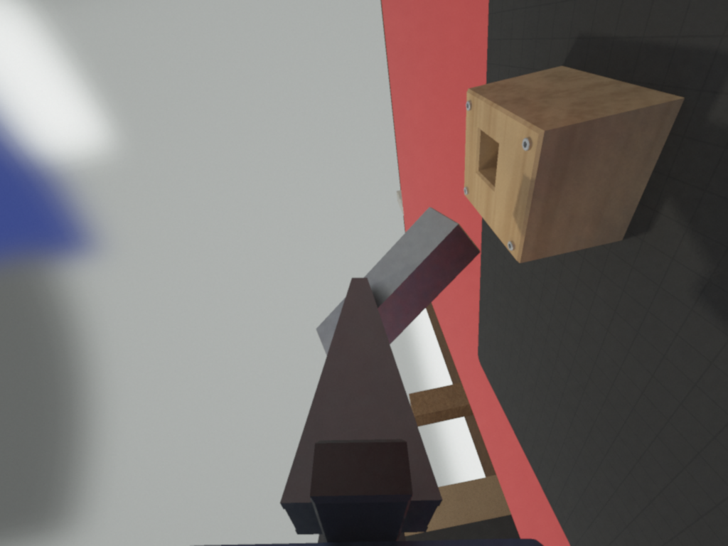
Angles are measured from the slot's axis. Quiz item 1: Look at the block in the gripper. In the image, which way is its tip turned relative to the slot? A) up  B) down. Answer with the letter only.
A
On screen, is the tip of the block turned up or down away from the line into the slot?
up
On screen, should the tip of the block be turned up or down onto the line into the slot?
down
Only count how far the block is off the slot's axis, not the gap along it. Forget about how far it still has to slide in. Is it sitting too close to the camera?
Yes
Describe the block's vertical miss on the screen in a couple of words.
Too far down
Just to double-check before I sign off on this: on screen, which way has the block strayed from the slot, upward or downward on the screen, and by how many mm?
Downward, 24 mm
